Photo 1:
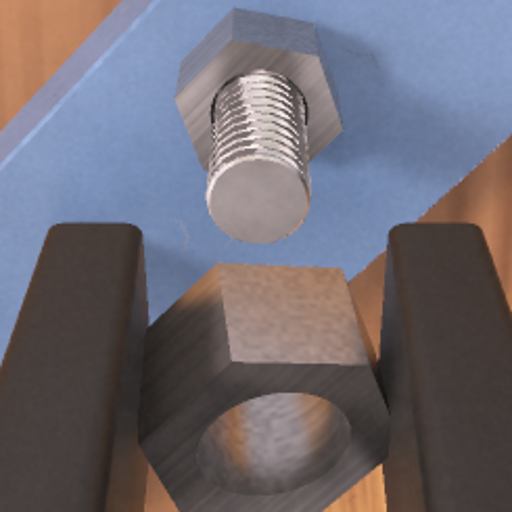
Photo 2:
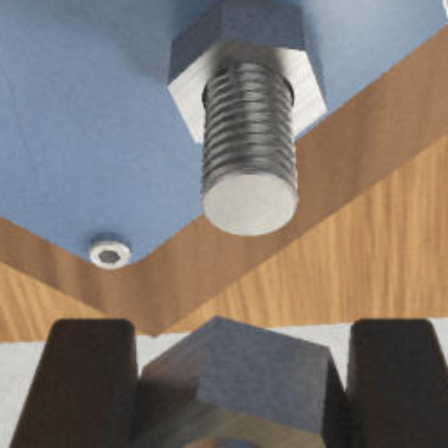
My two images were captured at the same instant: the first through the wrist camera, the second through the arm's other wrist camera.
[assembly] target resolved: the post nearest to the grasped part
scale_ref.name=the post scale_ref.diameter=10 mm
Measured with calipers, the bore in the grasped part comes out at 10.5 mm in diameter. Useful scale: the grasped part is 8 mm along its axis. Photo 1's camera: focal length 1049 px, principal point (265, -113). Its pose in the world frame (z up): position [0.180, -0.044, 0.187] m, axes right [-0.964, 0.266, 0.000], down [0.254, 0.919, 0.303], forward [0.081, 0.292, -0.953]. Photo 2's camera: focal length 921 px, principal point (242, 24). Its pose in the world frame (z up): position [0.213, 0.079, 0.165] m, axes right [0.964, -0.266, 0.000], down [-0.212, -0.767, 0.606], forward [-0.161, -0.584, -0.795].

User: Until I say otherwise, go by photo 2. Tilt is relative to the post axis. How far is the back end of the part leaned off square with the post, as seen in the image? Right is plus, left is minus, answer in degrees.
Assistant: -9°

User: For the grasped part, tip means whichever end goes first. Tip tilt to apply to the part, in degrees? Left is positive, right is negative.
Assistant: +9°

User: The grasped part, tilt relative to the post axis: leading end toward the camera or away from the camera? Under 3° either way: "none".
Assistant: away

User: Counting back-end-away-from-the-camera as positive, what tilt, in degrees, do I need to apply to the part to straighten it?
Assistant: 10 degrees

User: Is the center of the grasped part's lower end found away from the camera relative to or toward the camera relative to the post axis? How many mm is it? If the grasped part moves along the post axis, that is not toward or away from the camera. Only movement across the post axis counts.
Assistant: 1.2 mm away

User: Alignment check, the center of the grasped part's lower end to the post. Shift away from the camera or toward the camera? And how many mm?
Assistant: 1.2 mm toward

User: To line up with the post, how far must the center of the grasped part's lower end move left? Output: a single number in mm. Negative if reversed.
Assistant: 0.0

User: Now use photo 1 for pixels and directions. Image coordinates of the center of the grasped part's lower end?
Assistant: (256, 341)

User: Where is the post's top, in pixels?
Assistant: (258, 201)

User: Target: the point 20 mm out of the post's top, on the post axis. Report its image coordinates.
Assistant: (256, 359)

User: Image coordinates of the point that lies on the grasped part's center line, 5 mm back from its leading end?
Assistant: (266, 400)

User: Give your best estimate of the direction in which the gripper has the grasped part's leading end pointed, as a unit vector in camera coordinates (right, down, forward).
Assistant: [-0.15, -0.45, 0.88]

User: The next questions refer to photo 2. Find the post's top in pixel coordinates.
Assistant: (249, 206)

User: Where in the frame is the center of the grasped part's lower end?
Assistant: (250, 393)

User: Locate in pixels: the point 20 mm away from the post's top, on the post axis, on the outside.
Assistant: (250, 391)

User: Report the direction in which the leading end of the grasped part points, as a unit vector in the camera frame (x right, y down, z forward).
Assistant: [0.15, -0.46, 0.87]

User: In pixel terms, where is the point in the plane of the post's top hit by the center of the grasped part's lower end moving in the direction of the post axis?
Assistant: (249, 214)

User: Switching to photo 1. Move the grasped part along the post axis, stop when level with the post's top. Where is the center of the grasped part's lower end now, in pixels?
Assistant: (258, 190)
